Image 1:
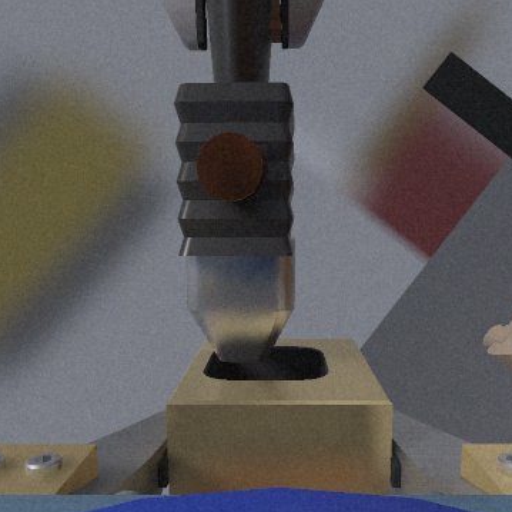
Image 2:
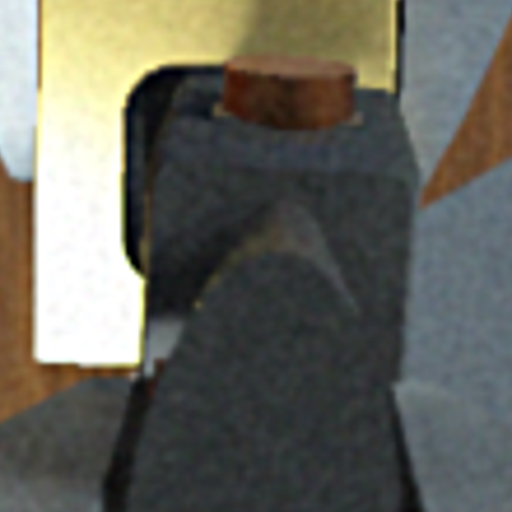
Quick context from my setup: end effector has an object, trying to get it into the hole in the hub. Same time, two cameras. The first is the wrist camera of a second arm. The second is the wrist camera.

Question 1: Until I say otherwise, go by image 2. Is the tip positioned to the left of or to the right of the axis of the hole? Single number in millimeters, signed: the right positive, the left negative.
+5.4
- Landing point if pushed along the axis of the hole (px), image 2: (282, 190)
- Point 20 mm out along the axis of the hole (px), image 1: (266, 279)
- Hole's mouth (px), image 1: (267, 361)
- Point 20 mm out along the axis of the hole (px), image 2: (230, 223)
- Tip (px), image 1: (244, 355)

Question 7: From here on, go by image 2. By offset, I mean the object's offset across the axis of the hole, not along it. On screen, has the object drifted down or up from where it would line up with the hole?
Down
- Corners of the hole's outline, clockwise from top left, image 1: (216, 346), (319, 346), (329, 379), (201, 379)
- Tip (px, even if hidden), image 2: (282, 192)
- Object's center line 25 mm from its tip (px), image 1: (243, 253)
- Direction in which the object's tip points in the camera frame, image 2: [0.00, -0.12, 0.99]
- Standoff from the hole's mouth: 1.1 mm
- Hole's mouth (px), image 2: (237, 180)

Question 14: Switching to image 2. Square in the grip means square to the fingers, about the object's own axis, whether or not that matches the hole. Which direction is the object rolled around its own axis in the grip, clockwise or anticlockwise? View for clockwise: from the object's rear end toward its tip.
Clockwise

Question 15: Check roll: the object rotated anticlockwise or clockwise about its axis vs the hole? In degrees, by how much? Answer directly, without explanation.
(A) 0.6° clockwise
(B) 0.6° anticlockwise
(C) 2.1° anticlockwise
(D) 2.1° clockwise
D

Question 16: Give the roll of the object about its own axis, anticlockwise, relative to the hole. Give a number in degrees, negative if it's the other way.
-2.1
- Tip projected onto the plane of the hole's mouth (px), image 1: (244, 360)
